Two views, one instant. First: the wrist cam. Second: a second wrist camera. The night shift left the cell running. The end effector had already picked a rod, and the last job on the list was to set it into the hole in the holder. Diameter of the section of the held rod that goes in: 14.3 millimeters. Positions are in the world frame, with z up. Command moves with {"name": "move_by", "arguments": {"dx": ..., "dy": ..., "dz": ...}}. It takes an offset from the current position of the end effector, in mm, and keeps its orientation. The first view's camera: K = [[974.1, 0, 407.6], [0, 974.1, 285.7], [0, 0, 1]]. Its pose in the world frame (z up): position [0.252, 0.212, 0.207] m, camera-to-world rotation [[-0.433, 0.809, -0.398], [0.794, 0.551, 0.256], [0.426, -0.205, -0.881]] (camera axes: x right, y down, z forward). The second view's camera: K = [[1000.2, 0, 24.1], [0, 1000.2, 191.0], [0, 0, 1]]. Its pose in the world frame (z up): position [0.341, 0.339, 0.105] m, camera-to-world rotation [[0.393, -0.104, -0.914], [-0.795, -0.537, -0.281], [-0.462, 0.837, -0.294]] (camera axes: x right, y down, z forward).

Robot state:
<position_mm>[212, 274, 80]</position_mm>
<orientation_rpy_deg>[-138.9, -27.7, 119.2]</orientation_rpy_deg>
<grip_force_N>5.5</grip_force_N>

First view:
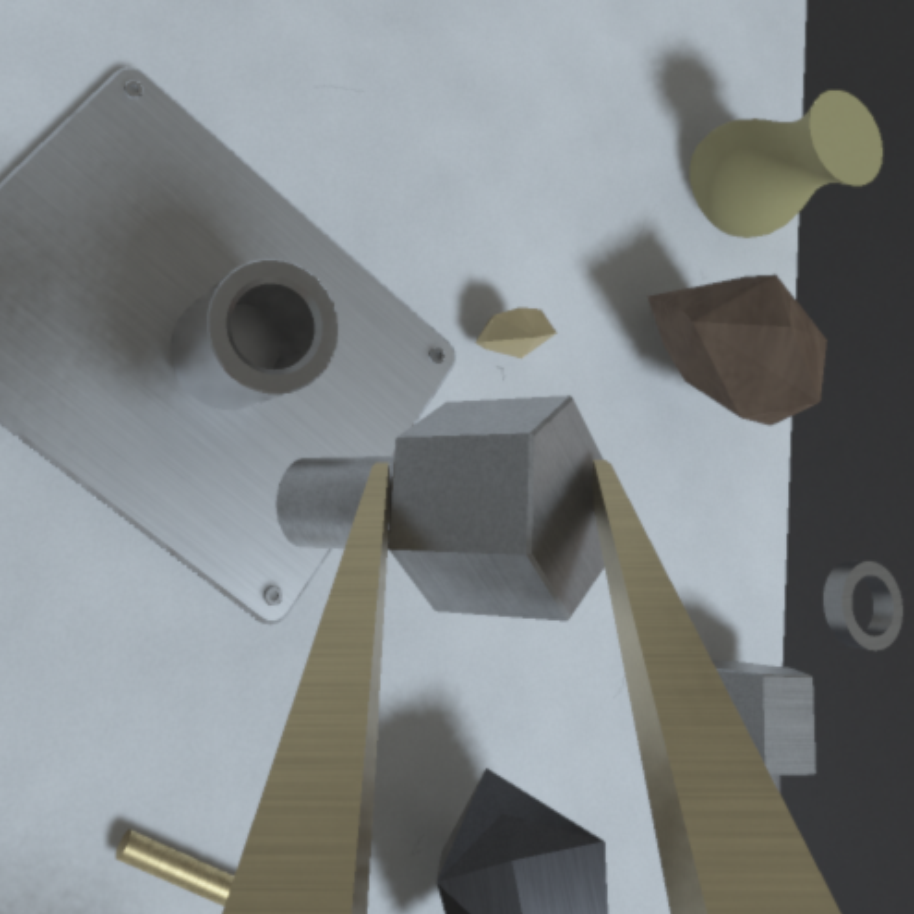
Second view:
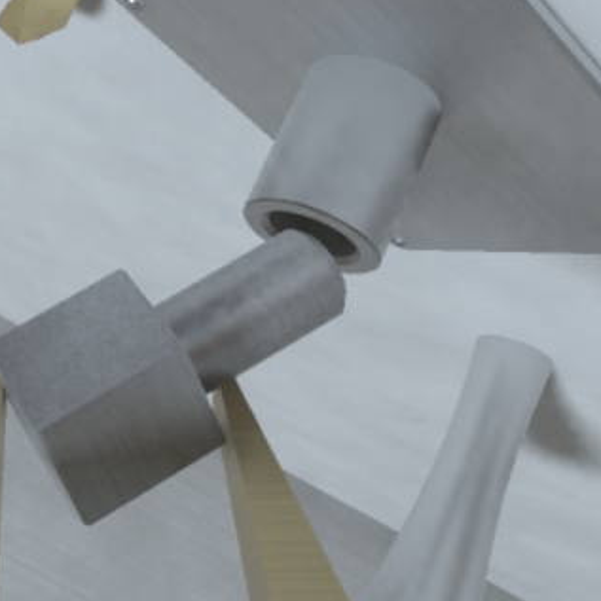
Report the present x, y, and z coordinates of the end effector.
[212, 274, 80]
